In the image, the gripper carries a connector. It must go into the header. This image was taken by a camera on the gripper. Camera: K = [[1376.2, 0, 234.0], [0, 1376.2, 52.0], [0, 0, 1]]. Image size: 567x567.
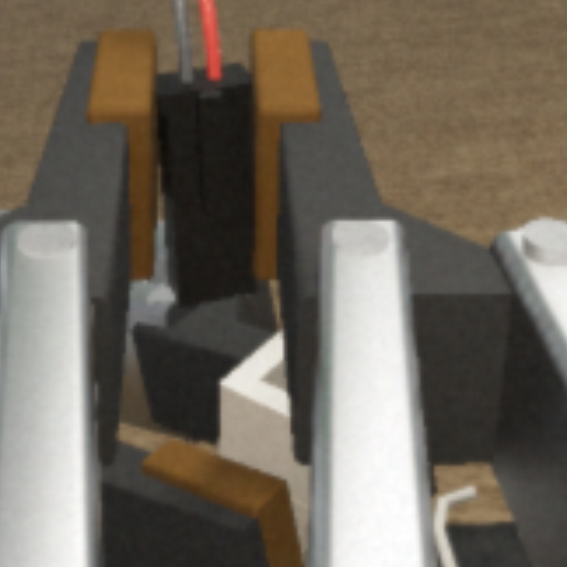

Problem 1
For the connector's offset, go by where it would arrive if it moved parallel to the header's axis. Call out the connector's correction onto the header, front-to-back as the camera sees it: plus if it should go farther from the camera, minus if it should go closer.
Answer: +2 mm
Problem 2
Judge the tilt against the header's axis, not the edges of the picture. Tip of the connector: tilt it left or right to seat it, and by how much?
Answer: Left by 3°
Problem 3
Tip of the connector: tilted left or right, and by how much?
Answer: Right by 3°
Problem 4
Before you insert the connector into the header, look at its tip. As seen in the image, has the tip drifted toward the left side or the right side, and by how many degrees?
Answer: The right side, 3 degrees
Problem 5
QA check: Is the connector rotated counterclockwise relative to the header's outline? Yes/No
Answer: No
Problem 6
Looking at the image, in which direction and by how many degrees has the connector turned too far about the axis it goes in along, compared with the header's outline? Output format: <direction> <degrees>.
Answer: clockwise 38
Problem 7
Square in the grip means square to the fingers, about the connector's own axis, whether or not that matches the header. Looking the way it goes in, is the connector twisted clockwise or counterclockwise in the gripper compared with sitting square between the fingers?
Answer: It's twisted counterclockwise in the gripper.
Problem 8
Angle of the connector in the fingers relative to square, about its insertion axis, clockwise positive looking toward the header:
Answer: -15°
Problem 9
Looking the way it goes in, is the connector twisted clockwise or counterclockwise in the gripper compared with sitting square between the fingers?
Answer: It's twisted counterclockwise in the gripper.
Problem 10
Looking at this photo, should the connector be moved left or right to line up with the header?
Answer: It should be moved right.
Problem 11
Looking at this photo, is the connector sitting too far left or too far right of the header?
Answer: It's sitting too far left.
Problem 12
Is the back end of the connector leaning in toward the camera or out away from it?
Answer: away
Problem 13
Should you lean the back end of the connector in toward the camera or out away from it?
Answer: toward
